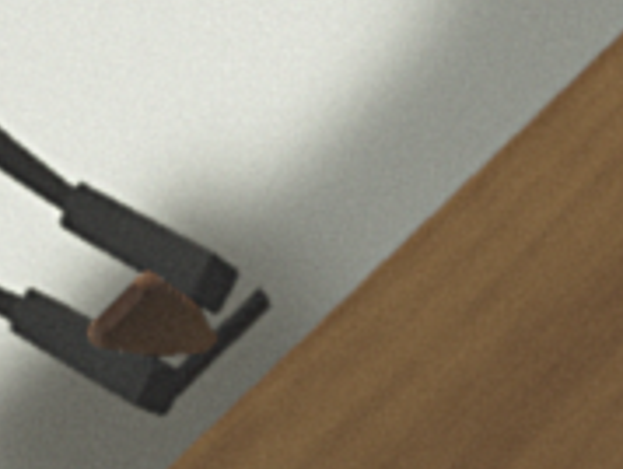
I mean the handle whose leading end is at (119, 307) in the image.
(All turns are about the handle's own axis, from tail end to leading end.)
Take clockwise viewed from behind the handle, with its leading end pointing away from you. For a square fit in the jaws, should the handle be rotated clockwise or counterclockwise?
Clockwise
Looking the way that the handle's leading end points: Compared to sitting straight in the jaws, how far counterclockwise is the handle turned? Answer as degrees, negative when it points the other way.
18
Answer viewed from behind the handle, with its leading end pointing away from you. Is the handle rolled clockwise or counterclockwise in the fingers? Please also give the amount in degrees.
Counterclockwise, 18 deg
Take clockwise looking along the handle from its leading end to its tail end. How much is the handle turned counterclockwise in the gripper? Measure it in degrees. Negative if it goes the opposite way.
-18
